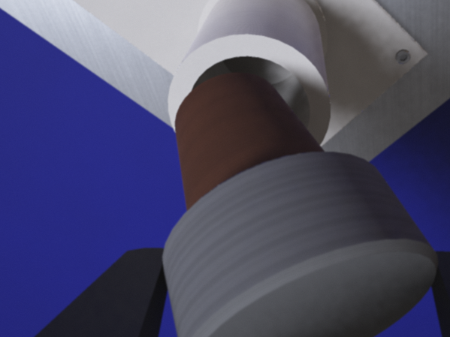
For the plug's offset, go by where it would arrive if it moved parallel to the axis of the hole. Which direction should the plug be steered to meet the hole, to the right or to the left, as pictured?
It should be steered to the right.
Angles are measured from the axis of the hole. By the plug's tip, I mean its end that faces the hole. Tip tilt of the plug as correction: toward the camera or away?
As correction, the tip should be tilted 7.0° away from the camera.
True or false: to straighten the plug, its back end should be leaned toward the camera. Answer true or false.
true
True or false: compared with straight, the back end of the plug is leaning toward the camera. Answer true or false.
false
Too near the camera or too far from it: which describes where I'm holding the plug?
Too near the camera.
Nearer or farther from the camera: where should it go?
farther
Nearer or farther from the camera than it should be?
nearer
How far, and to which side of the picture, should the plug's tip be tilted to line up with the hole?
24.6° to the right
